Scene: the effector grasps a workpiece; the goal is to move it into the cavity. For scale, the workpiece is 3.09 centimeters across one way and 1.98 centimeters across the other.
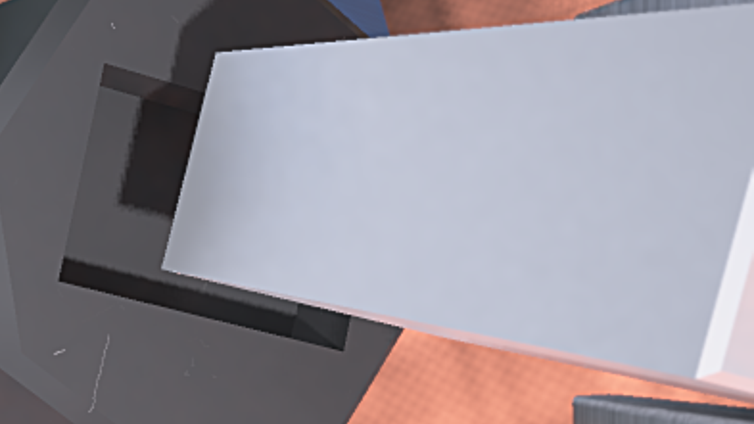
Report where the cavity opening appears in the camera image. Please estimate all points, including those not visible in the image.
(227, 211)
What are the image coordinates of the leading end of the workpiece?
(329, 199)
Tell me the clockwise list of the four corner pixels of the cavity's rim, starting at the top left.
(104, 62), (384, 145), (343, 351), (58, 281)
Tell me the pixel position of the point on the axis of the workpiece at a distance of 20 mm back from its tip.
(493, 214)
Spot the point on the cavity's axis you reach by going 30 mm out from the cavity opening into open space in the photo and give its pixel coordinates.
(453, 199)
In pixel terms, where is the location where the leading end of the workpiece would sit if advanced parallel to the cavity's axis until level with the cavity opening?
(259, 204)
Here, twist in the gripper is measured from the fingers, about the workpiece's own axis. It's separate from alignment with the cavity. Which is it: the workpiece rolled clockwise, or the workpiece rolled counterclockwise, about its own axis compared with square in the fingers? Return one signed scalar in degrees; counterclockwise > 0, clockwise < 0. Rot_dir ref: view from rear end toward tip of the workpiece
-14
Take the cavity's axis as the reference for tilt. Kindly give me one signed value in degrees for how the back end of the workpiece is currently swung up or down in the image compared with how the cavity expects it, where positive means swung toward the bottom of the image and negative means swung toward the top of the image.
+5°
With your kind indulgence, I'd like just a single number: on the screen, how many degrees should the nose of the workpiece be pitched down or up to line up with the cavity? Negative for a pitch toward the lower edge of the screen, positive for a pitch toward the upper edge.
-5°
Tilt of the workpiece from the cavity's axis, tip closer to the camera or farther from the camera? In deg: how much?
2° farther
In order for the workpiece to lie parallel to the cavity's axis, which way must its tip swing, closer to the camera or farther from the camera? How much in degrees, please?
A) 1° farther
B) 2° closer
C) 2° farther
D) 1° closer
B
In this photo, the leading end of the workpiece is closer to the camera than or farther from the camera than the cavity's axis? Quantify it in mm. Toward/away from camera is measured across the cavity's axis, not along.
3.7 mm farther
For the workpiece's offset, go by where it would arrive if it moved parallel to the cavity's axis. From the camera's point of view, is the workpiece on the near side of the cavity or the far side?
The far side.
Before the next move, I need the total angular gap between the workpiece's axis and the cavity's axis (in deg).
6
